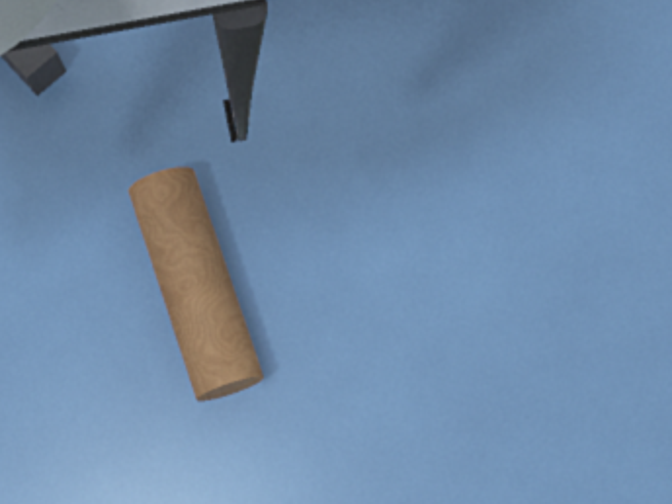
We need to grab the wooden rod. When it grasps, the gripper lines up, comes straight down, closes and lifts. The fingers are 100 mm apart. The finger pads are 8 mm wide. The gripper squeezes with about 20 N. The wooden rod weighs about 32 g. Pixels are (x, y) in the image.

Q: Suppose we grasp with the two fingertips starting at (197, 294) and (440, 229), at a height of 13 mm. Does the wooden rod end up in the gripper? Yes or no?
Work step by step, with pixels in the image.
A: Way in: a finger hits the wooden rod at (191, 278).
Answer: No
